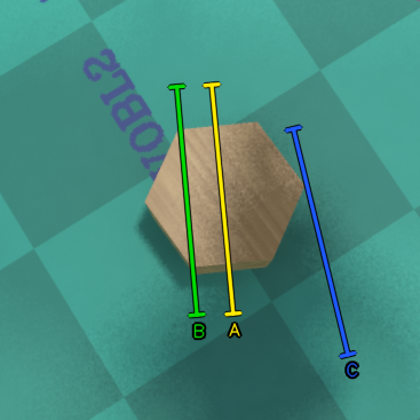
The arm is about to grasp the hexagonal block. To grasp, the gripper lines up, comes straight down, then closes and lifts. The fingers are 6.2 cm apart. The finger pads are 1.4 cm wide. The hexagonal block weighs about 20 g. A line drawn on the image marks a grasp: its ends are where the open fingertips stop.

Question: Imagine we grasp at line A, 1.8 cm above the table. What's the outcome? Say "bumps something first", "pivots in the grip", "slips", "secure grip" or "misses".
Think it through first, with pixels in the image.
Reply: Open fingertips: [211, 84] and [233, 313]
Way in: clear.
The fingers overlap it by 1.3 cm from their tips.
Width at the pads: 3.4 cm
Once gripped, the pads press on it head-on.
Weight: about 20 g
Center of mass: [224, 201], 0.1 cm horizontally from the middle of where it's gripped
The pads can hold that.
Answer: secure grip
